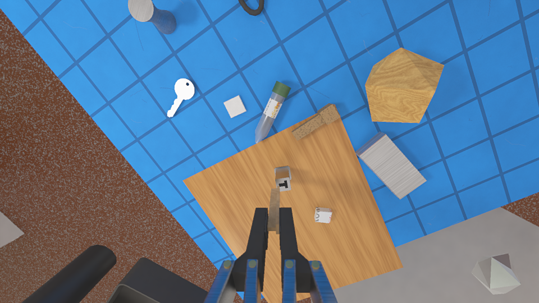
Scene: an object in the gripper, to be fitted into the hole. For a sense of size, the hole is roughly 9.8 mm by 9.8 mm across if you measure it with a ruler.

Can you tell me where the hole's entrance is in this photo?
[283, 184]

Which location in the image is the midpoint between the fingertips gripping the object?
[273, 216]

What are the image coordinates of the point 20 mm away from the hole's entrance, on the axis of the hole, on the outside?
[283, 193]

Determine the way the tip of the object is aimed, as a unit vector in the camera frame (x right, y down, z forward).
[0.06, -0.31, 0.95]

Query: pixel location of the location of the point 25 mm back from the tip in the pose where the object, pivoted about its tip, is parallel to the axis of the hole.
[274, 202]

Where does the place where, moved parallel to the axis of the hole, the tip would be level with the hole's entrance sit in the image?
[275, 185]

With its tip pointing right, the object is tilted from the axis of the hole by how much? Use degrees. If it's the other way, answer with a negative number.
0

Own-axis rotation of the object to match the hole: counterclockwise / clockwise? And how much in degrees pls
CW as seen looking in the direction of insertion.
Unclear from this view: probably between 9° clockwise and 23° counterclockwise. I'd look again from closer, or from another side.

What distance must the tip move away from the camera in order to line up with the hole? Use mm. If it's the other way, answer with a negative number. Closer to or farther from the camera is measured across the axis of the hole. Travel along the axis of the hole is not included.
-1.7

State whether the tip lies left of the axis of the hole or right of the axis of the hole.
Left

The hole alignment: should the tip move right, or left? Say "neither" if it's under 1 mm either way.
Right
